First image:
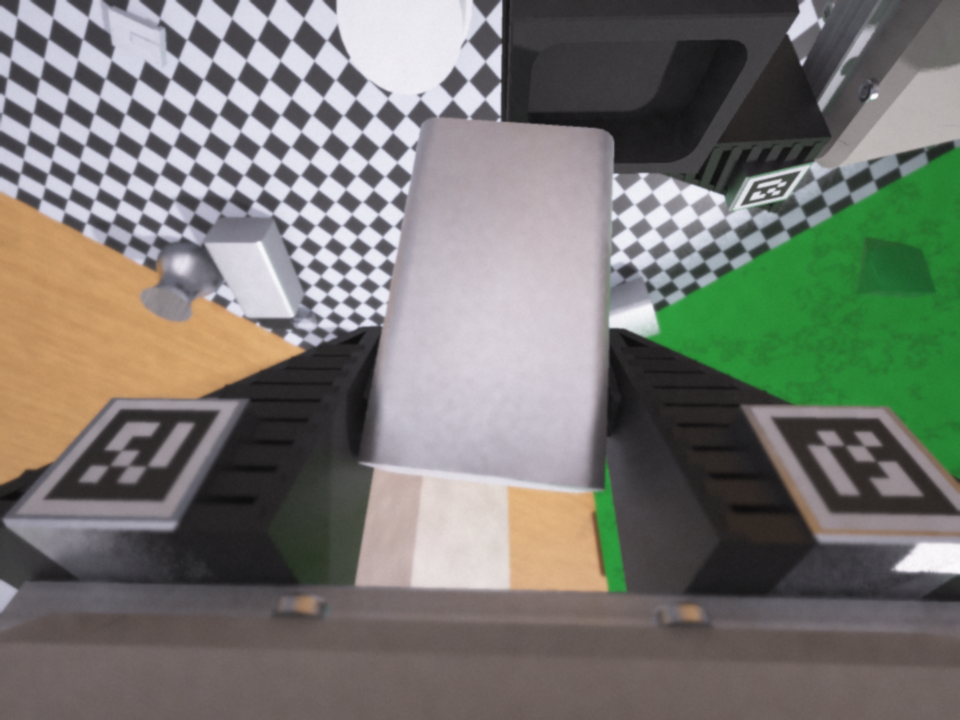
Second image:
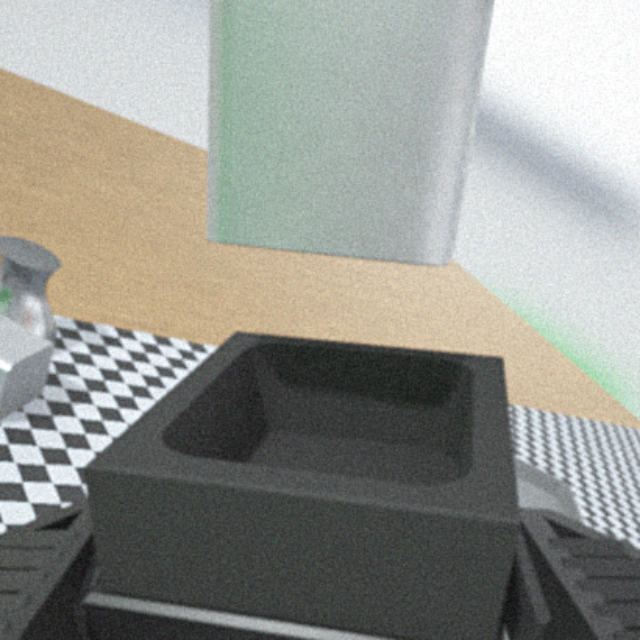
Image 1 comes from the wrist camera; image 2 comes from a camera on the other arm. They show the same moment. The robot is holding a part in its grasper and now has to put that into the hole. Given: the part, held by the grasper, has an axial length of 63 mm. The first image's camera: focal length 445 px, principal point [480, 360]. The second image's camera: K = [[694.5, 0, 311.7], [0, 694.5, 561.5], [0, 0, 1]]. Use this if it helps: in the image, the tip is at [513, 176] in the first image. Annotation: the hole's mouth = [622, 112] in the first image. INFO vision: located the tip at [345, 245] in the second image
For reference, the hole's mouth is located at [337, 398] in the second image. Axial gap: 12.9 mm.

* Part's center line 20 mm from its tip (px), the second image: [363, 64]
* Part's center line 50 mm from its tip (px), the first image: [488, 405]
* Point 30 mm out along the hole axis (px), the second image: [357, 86]
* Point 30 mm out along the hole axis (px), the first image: [633, 237]
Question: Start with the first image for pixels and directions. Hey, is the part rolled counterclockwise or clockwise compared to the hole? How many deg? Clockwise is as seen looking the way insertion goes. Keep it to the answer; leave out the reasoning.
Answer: Clockwise, 1°
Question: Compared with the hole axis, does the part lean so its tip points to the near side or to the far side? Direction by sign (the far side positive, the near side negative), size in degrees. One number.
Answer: 2
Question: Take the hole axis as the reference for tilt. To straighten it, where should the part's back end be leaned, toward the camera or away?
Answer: It should be leaned away from the camera.
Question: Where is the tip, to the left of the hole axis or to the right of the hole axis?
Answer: Left
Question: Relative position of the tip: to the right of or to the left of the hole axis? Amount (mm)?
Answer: Left, 23.3 mm
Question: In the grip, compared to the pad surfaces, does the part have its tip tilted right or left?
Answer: Right
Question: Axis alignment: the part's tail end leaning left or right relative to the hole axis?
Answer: Left
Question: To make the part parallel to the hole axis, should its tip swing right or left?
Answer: Left
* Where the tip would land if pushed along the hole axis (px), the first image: [512, 126]
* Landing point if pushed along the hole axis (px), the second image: [339, 342]
